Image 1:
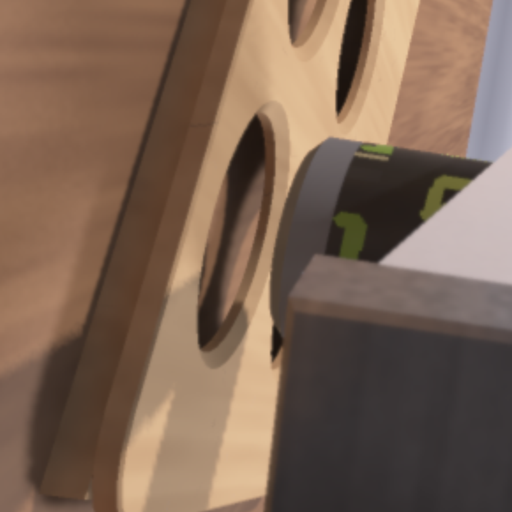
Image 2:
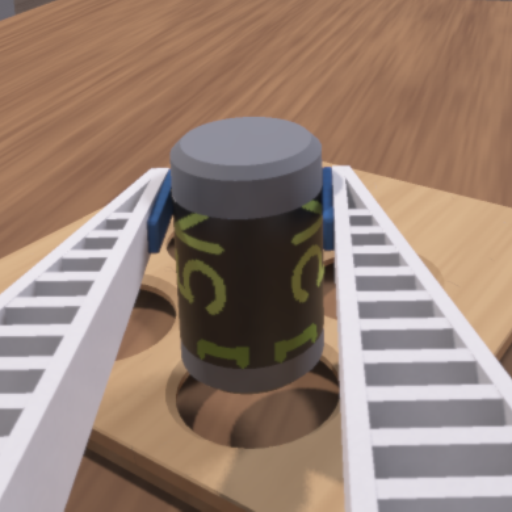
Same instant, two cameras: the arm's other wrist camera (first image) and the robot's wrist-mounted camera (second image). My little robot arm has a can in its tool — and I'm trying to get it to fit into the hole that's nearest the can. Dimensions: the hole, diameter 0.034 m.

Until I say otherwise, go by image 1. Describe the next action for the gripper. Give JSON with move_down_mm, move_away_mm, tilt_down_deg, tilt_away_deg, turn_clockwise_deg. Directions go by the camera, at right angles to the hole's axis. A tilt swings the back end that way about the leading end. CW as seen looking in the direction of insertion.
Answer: {"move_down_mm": 0.6, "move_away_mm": 1.0, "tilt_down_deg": 0, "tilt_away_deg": 0, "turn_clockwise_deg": 0}
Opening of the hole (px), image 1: x=248, y=231
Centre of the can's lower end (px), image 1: x=297, y=235
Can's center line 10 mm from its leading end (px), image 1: x=368, y=245
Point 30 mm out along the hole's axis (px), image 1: x=457, y=263
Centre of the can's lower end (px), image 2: x=253, y=353
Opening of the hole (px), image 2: x=258, y=381
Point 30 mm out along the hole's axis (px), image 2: x=255, y=249
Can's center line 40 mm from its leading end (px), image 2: x=247, y=170
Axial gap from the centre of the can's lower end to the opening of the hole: 7.1 mm
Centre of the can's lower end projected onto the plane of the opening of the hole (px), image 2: x=254, y=383
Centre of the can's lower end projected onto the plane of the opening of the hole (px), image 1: x=247, y=227
